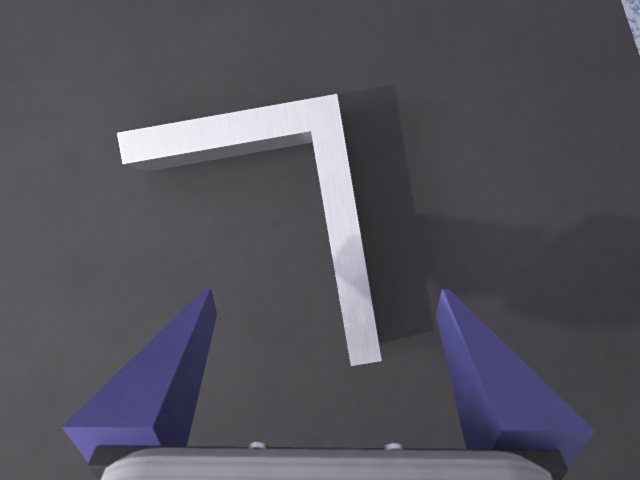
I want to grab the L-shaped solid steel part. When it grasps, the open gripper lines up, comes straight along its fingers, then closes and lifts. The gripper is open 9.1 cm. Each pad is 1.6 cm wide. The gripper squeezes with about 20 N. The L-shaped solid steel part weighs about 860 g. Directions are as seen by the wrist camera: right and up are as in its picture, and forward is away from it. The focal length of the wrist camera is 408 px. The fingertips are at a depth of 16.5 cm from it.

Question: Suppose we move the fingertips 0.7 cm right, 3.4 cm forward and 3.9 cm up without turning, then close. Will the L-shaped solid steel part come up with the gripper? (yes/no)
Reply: no
